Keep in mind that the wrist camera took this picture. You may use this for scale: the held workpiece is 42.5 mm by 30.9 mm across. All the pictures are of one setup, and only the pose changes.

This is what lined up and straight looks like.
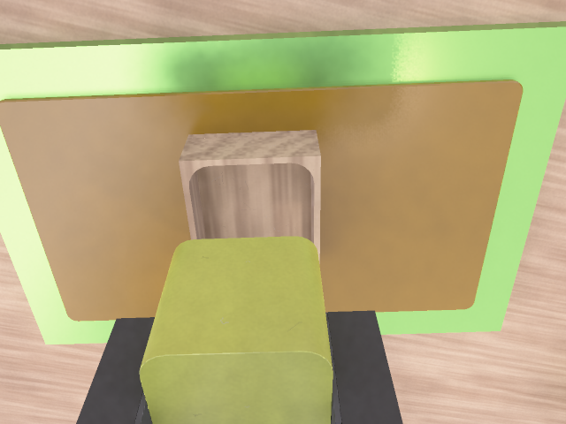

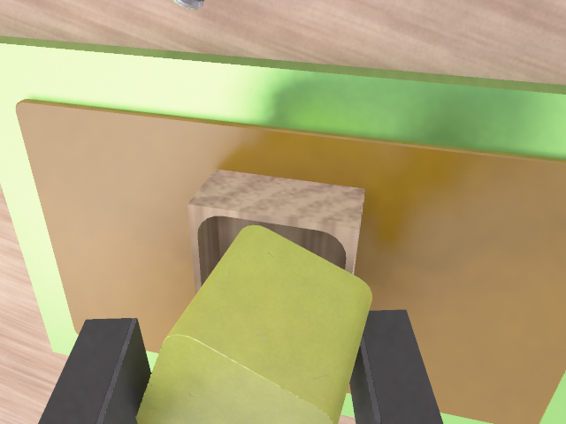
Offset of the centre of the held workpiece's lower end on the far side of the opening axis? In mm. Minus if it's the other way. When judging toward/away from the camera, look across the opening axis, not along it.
-1.1

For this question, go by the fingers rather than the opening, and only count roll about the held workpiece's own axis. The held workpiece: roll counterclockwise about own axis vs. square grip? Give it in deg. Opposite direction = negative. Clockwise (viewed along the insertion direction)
-23

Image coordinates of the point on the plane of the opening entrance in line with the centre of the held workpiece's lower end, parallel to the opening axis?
(280, 303)

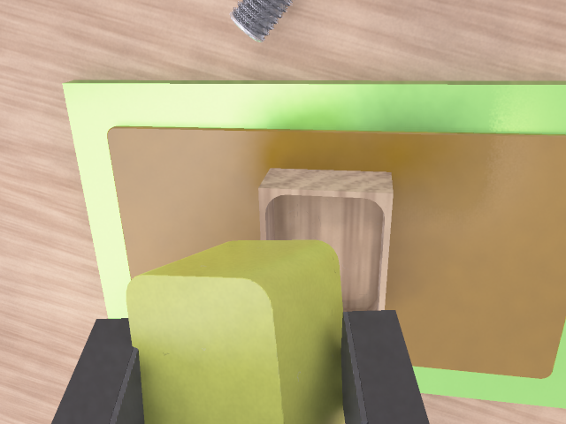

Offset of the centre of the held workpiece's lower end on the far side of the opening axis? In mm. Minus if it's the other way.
-1.2

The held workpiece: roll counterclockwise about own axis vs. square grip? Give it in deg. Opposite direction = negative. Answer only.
4

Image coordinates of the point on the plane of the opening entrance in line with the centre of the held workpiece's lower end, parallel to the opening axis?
(301, 258)

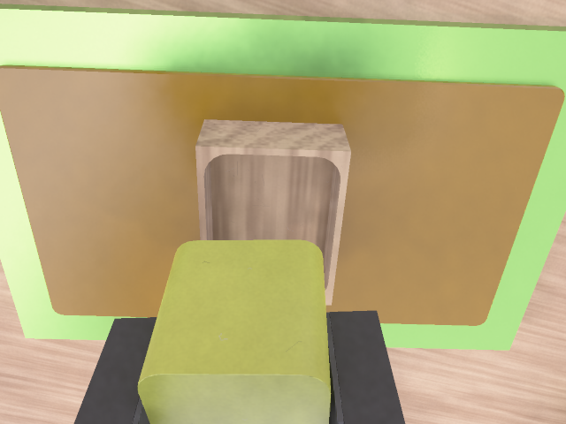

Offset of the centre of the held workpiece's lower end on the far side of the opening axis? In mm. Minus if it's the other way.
5.8

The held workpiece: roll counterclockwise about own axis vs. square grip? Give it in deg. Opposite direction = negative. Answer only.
0

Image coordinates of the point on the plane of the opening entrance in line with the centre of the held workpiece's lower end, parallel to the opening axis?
(257, 251)

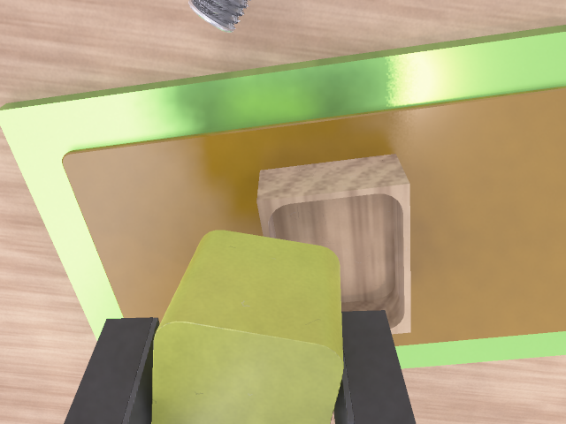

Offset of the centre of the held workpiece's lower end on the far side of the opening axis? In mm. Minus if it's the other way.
-2.6

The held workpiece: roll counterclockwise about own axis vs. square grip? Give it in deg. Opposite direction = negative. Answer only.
-10

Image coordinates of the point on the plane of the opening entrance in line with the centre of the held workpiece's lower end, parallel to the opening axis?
(263, 267)
